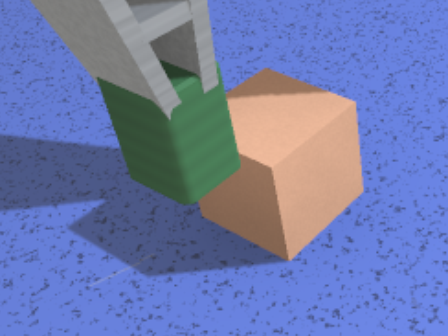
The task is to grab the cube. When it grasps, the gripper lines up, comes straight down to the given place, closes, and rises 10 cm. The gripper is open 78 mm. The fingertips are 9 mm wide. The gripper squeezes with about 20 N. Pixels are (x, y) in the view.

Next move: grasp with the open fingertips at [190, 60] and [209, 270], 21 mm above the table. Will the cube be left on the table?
Yes.
